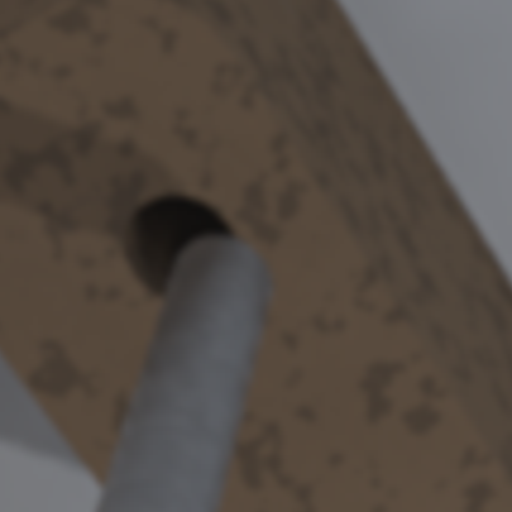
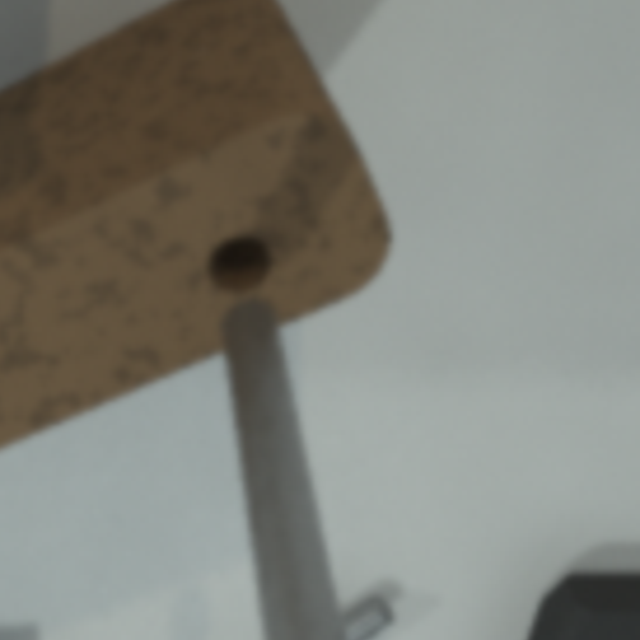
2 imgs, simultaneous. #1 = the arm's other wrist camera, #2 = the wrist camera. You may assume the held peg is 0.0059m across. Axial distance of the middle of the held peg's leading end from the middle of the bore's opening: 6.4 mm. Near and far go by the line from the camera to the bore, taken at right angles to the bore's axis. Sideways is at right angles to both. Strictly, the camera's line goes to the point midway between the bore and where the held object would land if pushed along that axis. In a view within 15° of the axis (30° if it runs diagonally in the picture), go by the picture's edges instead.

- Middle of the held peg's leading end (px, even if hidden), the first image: (224, 277)
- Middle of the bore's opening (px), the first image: (180, 249)
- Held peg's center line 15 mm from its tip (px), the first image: (192, 388)
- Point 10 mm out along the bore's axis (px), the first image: (165, 303)
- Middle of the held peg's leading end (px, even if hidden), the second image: (248, 321)
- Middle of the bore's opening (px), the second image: (239, 264)
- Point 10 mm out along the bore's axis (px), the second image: (255, 313)
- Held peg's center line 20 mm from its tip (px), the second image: (267, 426)
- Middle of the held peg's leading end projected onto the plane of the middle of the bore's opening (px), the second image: (239, 290)
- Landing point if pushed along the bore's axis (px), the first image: (232, 243)
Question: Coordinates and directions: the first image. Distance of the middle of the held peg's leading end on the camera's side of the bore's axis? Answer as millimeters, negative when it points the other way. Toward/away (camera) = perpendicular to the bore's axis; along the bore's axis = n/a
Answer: 1.4
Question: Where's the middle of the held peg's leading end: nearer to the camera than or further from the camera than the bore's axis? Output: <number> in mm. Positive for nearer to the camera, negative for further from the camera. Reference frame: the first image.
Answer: 1.4
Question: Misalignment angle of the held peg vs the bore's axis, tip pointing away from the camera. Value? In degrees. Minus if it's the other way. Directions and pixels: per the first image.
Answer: -6
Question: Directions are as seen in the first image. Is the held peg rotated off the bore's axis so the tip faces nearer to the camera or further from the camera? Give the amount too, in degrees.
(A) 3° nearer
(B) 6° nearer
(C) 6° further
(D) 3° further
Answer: B
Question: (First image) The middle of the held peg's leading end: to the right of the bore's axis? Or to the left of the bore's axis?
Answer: Right
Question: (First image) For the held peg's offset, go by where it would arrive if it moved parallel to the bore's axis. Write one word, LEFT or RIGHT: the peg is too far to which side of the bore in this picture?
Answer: RIGHT
